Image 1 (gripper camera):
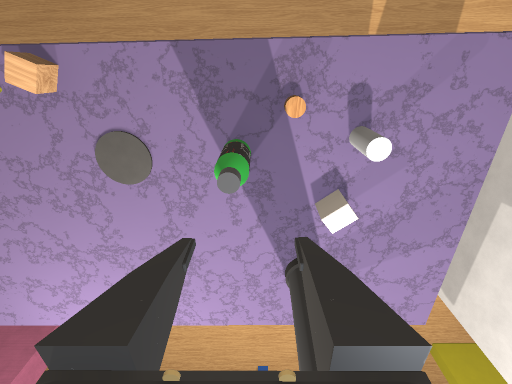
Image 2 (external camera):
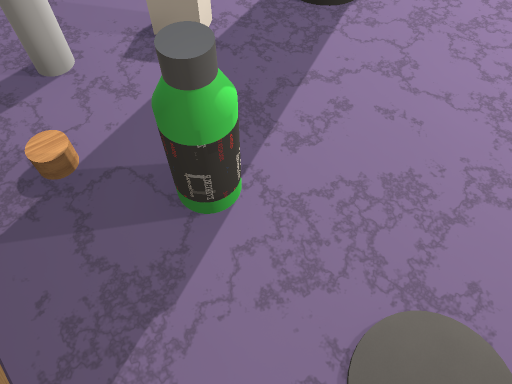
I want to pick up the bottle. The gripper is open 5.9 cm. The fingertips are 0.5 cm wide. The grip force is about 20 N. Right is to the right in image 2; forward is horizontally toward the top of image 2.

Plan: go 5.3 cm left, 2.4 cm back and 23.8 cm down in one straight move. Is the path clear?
Yes
